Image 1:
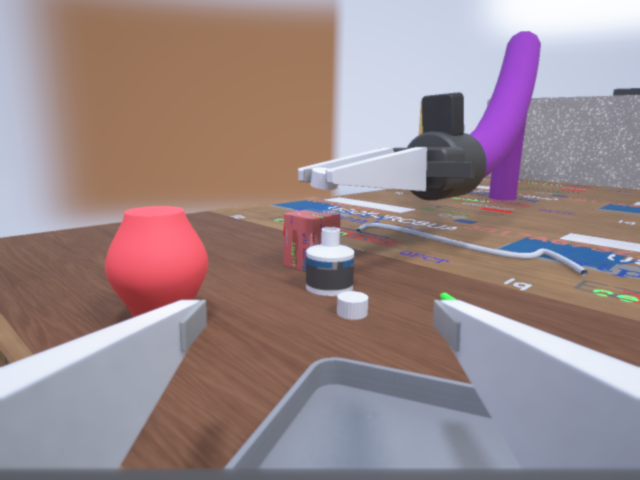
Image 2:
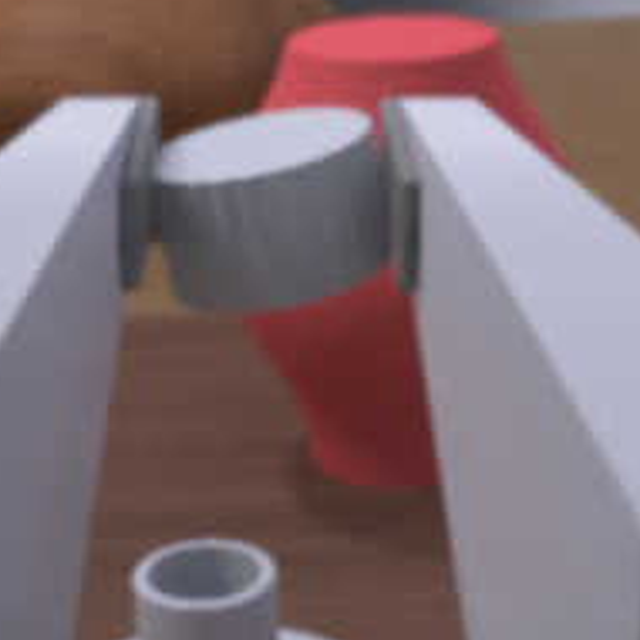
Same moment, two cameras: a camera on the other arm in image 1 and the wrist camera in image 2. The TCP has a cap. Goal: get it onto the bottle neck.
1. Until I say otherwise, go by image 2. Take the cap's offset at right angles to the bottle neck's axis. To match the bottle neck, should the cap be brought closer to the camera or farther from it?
Farther
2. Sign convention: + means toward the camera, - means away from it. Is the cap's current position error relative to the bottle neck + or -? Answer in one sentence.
The error is +.
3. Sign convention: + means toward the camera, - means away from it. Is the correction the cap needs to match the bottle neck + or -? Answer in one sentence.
The correction is -.
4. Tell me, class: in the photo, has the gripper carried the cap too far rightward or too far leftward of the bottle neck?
It has carried it too far rightward.
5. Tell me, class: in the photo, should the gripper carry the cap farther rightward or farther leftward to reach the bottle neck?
It should carry it farther leftward.
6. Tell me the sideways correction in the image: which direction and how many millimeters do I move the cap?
Left, 9.1 mm
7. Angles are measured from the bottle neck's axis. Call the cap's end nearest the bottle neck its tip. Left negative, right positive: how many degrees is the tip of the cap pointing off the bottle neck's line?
8.7°
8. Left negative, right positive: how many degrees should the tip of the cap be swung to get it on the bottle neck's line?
-8.7°
